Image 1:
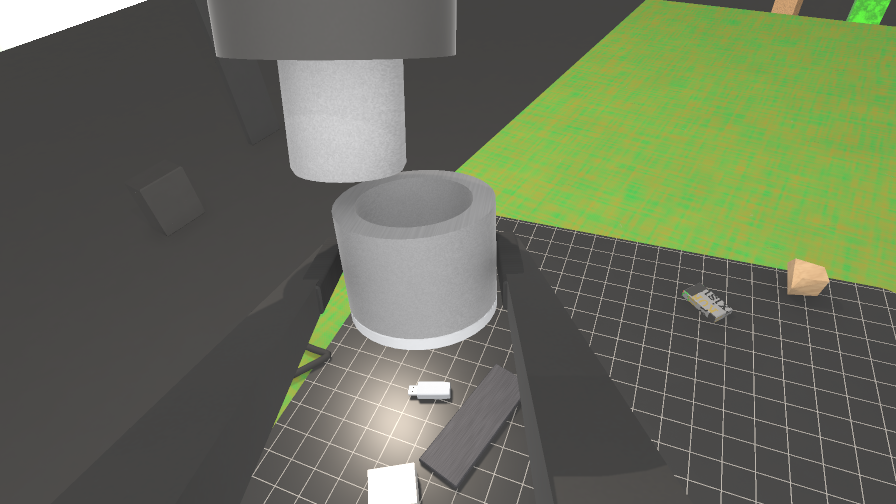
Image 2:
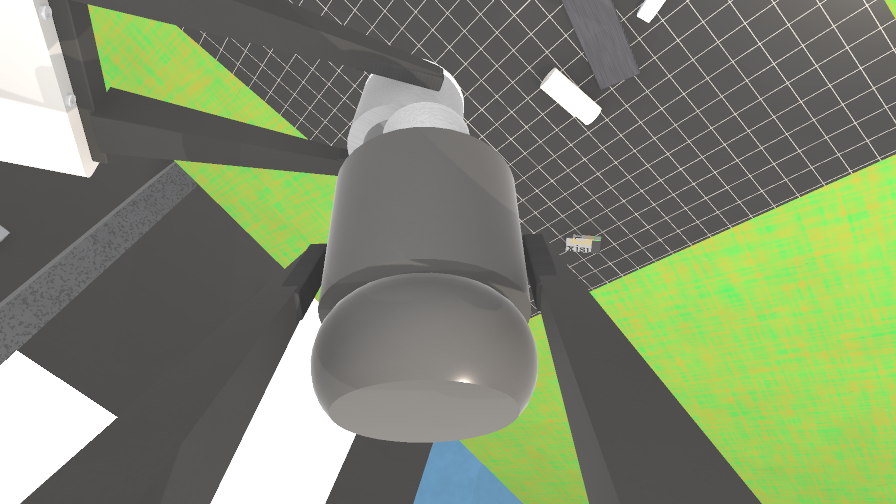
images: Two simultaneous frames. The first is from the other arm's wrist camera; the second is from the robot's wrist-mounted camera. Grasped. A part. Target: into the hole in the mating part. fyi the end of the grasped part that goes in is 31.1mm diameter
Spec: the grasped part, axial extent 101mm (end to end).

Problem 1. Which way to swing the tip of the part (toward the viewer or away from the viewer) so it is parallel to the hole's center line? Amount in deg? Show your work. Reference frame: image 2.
If it were straight, the part would be seen about 37° from end-on
It's seen about 41° from end-on
Its rear end leans 41 - 37 = 4° away from the viewer, so its tip points toward the viewer
=> away, 4°
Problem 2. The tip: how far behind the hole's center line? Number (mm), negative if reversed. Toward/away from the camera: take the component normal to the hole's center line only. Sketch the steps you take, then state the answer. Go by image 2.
Image 2: tip at [426, 135], hole at [403, 153]
Image 1: tip at [349, 168], hole at [413, 199]
Let g be the gap along the axis, d the offset away from image 2's camera, and s the offset to the right in image 2
s ≈ 7.2 mm
In image 2 it looks -7.9 mm out along the axis: 0.63 g + 0.78 d - 0.02 s = -7.9
In image 1 it looks 10.3 mm out along the axis: 0.91 g + 0.41 s = 10.3
Solving: g = 8.1 mm, d = -16.5 mm
=> -16.5
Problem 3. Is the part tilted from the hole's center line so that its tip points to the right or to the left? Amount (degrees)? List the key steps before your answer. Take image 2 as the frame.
Tip at [426, 135]
50 mm back along its center line: [425, 247]
If it were straight, that would be at [409, 237]
The difference has a component of 18.7 px to the right
At about 3.34 px/mm, that's 18.7 / 3.34 = 5.6 mm
Its rear end leans asin(5.6 / 50) = 6° that way, so its tip points to the left
=> left, 6°
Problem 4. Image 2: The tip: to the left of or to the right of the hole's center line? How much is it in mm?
right, 7.2 mm
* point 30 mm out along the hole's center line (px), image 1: [402, 87]
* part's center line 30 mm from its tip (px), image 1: [340, 50]
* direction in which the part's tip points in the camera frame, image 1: [0.00, 0.92, 0.40]
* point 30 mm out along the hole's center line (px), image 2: [392, 206]
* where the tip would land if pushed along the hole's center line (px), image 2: [428, 122]
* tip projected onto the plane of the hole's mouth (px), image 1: [354, 195]
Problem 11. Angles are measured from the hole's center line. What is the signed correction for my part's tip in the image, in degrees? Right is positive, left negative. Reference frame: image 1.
4°
